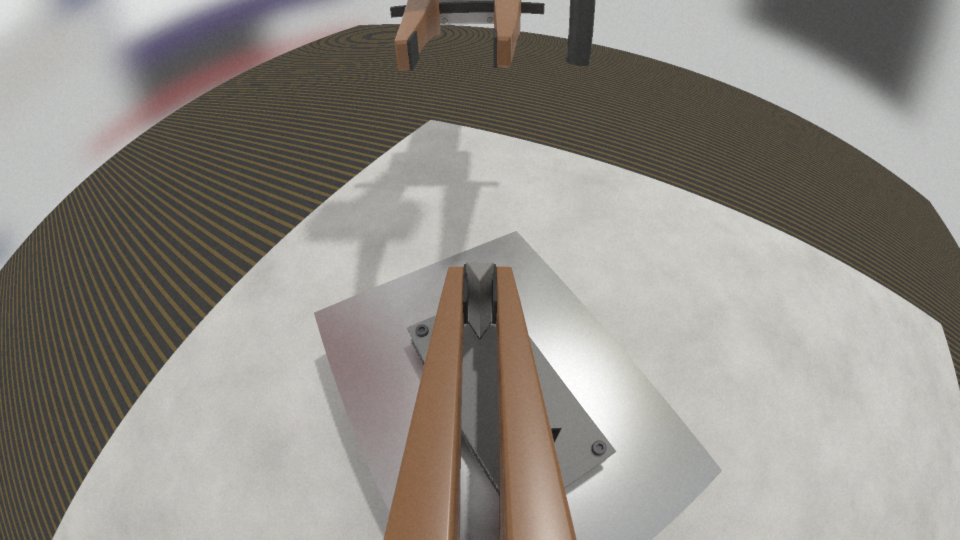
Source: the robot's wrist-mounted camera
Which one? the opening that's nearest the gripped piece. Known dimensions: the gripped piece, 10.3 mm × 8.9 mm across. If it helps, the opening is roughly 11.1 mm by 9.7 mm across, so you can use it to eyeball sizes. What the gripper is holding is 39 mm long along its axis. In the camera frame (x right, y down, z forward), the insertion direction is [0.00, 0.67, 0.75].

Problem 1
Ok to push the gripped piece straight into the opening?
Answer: Yes. It's lined up and straight, so slide it straight in.

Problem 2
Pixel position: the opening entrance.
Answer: [479, 327]

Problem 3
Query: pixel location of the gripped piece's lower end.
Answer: [479, 327]

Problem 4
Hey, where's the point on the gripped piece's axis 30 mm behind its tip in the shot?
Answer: [479, 284]

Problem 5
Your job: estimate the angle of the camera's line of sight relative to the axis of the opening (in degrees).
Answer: 33°

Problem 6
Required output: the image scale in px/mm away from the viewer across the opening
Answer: 1.9

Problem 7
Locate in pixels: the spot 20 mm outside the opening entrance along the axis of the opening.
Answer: [479, 300]

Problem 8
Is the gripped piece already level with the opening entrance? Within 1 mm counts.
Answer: yes

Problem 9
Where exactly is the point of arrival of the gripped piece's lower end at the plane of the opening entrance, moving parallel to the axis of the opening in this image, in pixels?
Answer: [479, 327]

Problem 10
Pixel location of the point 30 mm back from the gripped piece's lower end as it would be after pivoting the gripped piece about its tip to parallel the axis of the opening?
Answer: [479, 284]
